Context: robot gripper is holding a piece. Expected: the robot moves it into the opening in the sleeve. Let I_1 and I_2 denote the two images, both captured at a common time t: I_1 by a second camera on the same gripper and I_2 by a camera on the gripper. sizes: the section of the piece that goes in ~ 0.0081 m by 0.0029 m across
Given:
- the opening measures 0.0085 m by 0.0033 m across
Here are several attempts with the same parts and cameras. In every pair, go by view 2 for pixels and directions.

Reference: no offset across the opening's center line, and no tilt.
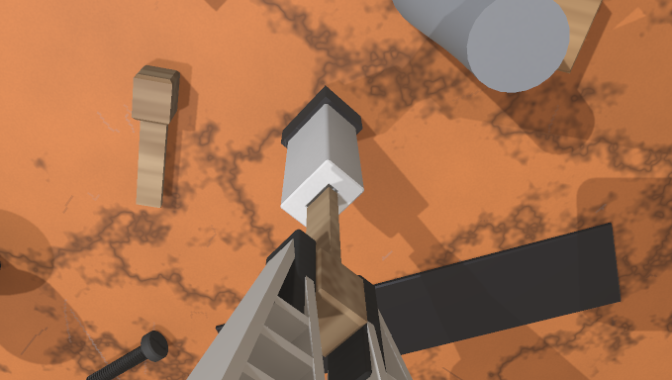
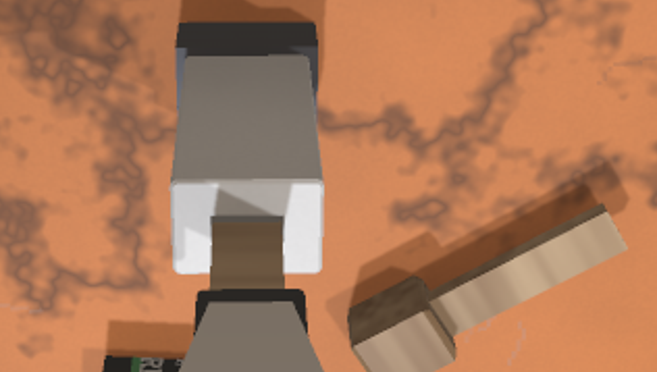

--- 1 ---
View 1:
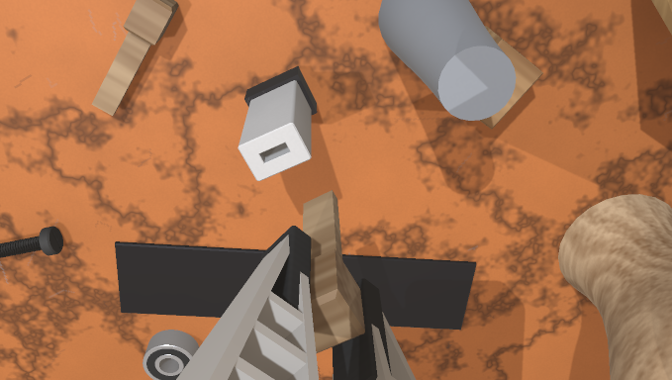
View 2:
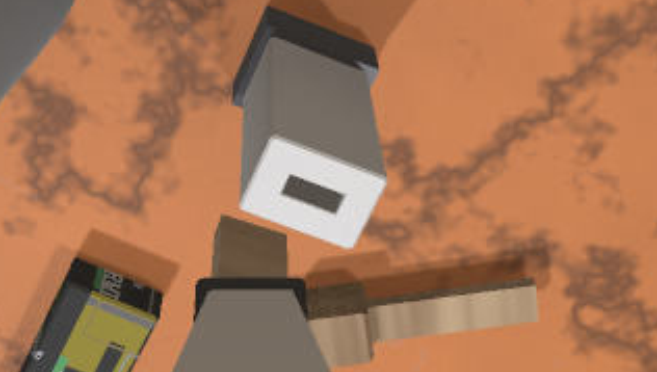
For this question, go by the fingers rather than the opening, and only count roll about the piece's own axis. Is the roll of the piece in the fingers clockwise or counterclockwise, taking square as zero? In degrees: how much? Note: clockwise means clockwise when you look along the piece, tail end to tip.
20 degrees clockwise
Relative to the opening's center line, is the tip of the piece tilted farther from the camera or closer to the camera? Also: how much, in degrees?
0 degrees
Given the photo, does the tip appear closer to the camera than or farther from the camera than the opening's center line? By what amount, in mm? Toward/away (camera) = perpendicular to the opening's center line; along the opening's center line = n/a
10 mm closer
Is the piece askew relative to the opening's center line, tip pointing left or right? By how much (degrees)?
0 degrees
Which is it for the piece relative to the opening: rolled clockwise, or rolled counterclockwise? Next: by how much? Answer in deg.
3 degrees counterclockwise
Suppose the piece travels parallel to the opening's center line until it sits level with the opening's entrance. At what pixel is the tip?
[252, 133]
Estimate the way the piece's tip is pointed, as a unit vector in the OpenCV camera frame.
[0.01, -0.45, 0.89]
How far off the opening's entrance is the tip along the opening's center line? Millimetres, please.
29 mm

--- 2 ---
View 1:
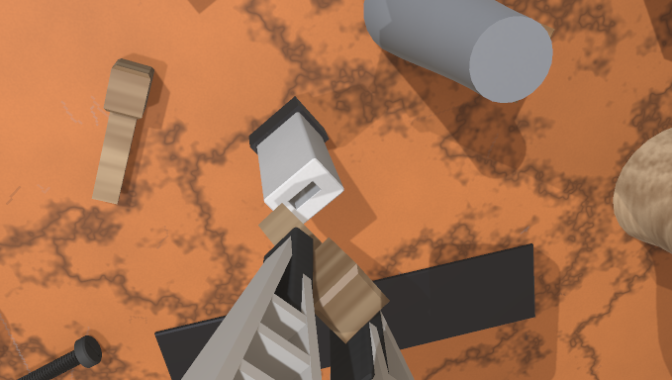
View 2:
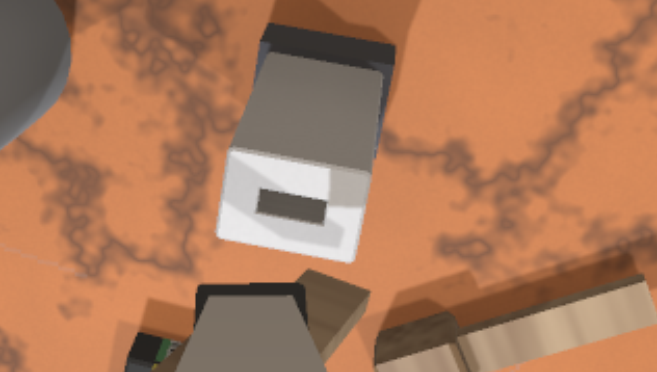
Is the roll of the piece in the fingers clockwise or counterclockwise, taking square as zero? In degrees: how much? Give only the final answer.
9 degrees clockwise
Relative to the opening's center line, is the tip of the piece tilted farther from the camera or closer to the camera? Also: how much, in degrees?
5 degrees farther
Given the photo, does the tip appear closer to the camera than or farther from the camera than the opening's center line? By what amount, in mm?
5 mm farther
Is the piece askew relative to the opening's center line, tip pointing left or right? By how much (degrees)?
14 degrees right
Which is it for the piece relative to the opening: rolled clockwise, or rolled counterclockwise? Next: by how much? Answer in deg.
3 degrees clockwise
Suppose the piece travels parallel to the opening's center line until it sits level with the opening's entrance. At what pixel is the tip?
[341, 253]
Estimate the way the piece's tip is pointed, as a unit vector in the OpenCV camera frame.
[0.36, -0.26, 0.90]
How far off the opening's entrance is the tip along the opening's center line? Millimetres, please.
10 mm

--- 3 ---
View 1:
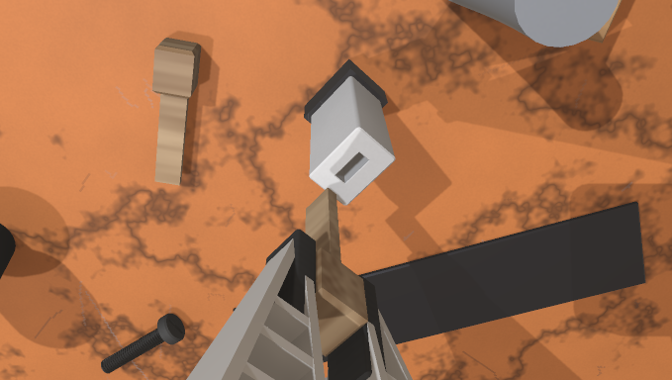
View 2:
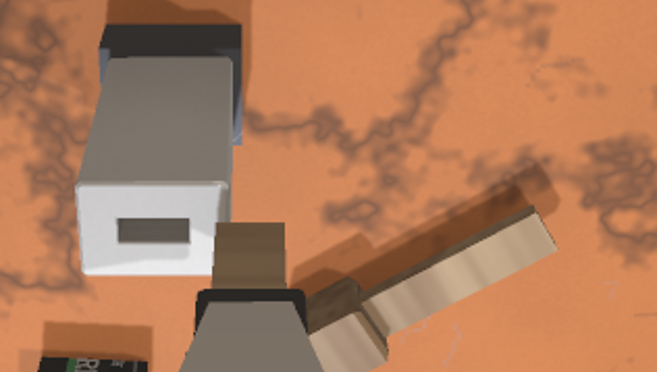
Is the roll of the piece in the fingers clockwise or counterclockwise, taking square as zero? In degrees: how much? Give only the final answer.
0 degrees
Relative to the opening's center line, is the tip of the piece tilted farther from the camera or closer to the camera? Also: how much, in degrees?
0 degrees
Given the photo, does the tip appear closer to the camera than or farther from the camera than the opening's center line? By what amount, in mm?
1 mm closer
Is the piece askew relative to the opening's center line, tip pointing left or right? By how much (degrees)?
1 degree right
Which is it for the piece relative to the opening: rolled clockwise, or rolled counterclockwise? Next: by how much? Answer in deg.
0 degrees
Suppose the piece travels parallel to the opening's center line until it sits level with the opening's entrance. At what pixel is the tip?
[250, 228]
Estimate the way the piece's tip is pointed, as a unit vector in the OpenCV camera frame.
[0.01, -0.46, 0.89]
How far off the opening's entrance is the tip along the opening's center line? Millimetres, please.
1 mm

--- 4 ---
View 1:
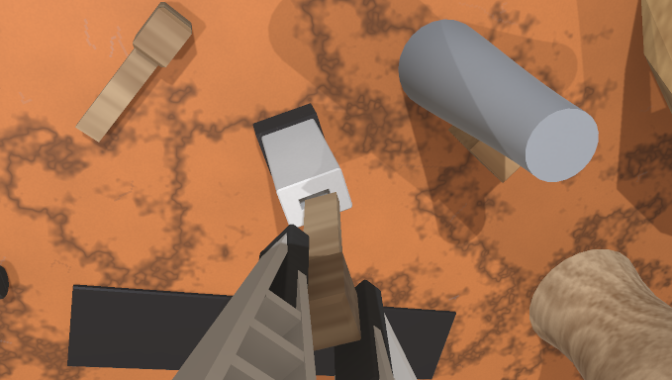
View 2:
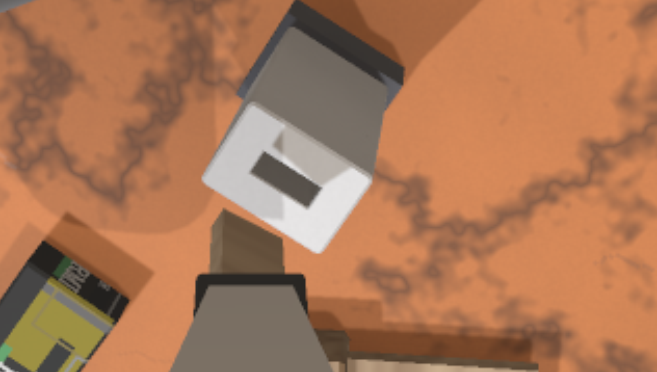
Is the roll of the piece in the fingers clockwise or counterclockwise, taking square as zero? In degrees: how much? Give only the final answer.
31 degrees clockwise
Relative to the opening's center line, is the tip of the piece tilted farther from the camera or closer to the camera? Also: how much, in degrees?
3 degrees closer
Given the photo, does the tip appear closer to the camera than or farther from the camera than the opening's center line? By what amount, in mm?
4 mm farther
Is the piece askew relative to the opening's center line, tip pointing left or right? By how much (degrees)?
10 degrees left
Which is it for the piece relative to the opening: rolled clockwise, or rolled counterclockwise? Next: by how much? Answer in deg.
0 degrees
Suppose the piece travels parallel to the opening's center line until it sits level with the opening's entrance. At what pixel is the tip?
[259, 202]
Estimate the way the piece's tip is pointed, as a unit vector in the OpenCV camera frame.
[0.00, -0.46, 0.89]
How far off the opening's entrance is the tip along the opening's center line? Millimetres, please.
10 mm
